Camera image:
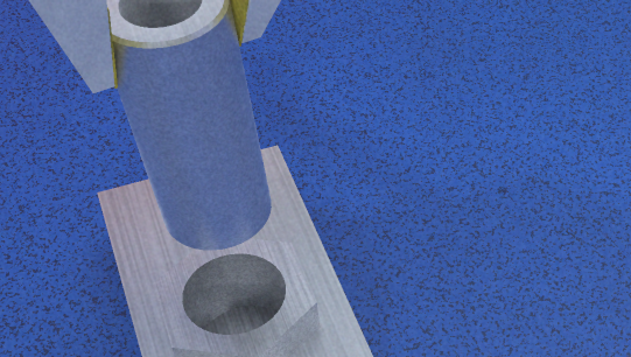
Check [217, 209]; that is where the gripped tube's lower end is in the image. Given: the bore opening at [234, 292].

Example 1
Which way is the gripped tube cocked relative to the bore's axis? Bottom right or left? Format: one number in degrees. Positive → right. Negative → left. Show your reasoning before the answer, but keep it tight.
Bottom at [217, 209]
50 mm back along its center line: [177, 62]
If it were straight, that would be at [182, 60]
The difference has a component of 5.4 px left
At about 4.5 px/mm, that's 5.4 / 4.5 = 1.2 mm
Its rear end leans asin(1.2 / 50) = 1° that way, so its bottom points right
Answer: 1

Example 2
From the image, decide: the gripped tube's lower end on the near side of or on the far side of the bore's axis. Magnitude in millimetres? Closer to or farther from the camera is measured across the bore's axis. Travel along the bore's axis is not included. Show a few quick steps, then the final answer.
Bottom at [217, 209], bore at [234, 292]
Gap along the axis ≈ 28.9 mm
Pushed straight in, it lands at [233, 275]
Its miss has a component of 16.8 px to the far side
Scale that way ≈ 2.65 px/mm
Offset = 16.8 / 2.65 = 6.3 mm
Answer: far side, 6.3 mm

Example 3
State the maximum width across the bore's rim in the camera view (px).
105 px

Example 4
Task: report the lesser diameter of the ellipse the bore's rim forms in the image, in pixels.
79 px

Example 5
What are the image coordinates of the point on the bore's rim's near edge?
[243, 332]

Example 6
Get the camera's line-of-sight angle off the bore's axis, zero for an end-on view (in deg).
39 degrees

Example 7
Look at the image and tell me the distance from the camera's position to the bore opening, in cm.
28.0 cm

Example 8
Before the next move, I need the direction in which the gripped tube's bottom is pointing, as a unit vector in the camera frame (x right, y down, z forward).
[-0.01, 0.61, 0.79]

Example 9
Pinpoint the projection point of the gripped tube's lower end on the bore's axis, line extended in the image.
[218, 226]
